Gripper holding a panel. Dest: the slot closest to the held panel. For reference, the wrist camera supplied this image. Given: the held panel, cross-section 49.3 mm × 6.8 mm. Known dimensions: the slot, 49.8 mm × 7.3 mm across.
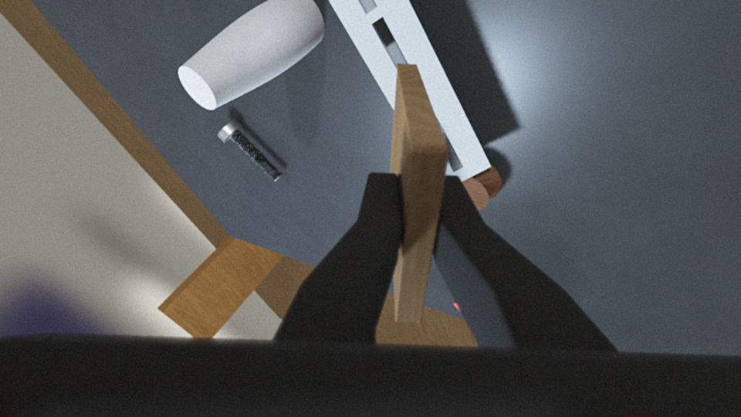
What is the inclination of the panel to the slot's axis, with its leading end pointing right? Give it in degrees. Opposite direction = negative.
0
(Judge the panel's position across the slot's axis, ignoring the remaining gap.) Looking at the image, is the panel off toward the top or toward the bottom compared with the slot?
It's off toward the bottom of the image.
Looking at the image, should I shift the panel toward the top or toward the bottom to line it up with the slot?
Shift it toward the top of the image.
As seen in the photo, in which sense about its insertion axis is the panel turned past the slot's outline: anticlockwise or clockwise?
clockwise
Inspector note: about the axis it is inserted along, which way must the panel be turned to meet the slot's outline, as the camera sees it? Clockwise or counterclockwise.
counterclockwise
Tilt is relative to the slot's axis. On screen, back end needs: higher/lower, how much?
Higher, 3°
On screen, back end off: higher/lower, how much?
Lower, 3°
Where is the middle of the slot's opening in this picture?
x=399, y=61
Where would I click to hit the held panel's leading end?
x=401, y=130
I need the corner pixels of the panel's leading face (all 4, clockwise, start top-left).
x=397, y=63, x=416, y=63, x=404, y=184, x=388, y=184
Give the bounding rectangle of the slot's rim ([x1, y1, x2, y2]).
[371, 16, 425, 102]
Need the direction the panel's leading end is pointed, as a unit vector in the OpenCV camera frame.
[0.02, -0.56, 0.83]
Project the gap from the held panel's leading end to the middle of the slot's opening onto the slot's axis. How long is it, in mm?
Unclear when looking along the axis: roughly 81 to 105 mm. A side view would help.
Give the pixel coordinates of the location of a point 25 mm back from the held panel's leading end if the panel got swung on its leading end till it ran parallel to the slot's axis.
x=405, y=154
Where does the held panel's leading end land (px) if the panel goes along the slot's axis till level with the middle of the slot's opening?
x=392, y=82
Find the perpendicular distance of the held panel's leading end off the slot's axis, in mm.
12.2
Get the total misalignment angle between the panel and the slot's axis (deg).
3
